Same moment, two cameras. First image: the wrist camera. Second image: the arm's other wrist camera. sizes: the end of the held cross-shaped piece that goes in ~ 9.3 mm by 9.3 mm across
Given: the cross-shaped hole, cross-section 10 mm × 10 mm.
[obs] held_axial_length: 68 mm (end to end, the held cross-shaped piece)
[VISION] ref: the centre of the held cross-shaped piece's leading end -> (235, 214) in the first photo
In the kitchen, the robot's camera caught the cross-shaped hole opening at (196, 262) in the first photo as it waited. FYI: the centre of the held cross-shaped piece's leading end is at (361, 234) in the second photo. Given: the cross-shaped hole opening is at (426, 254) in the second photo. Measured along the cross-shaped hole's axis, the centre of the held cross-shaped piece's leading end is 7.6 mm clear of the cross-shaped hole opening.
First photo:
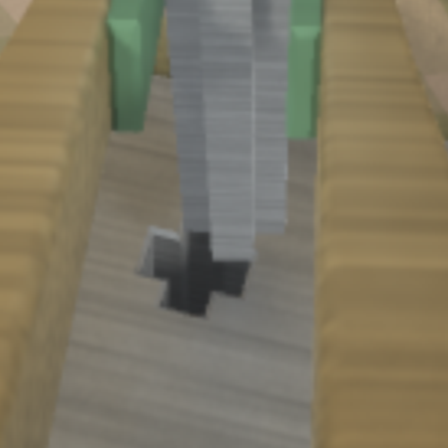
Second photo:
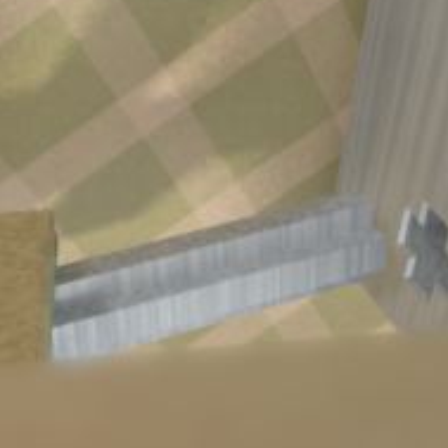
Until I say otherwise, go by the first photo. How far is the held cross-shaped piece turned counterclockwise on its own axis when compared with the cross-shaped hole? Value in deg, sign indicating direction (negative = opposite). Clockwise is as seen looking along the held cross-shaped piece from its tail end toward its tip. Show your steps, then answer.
Across its tip, its midline runs from (185, 213) to (285, 216)
Matched to the cross-shaped hole, that would run from (187, 204) to (284, 225)
So it's rolled about 11° counterclockwise
Final answer: 11
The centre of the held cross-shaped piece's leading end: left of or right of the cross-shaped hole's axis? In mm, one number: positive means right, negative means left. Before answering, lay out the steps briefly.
Tip at (235, 214), cross-shaped hole at (196, 262)
Gap along the axis ≈ 7.6 mm
Pushed straight in, it lands at (233, 253)
Its miss has a component of 37.0 px right
Scale that way ≈ 10.4 px/mm
Offset = 37.0 / 10.4 = 3.6 mm
Final answer: 3.6
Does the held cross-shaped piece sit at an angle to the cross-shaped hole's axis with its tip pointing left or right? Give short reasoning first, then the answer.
Tip at (235, 214)
30 mm back along its center line: (230, 28)
If it were straight, that would be at (245, 20)
The difference has a component of 14.1 px left
At about 12.98 px/mm, that's 14.1 / 12.98 = 1.1 mm
Its tail end leans asin(1.1 / 30) = 2° that way, so its tip points right
Final answer: Right
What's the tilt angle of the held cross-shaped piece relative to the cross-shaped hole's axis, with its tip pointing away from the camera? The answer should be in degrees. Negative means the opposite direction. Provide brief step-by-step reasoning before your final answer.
Tip at (235, 214)
30 mm back along its center line: (230, 28)
If it were straight, that would be at (245, 20)
The difference has a component of 8.2 px toward the camera
At about 10.37 px/mm, that's 8.2 / 10.37 = 0.8 mm
Its tail end leans asin(0.8 / 30) = 2° that way, so its tip points away from the camera
Final answer: 2
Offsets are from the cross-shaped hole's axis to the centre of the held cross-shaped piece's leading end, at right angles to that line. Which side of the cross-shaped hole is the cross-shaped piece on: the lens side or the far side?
the far side
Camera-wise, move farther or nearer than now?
Nearer
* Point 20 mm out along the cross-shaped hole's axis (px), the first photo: (197, 152)
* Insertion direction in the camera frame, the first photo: [-0.09, 0.62, 0.78]
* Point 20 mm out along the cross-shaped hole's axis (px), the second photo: (261, 291)
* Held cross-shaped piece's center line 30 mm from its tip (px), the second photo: (102, 305)
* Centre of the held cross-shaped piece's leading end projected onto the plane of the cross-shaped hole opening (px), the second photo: (423, 221)
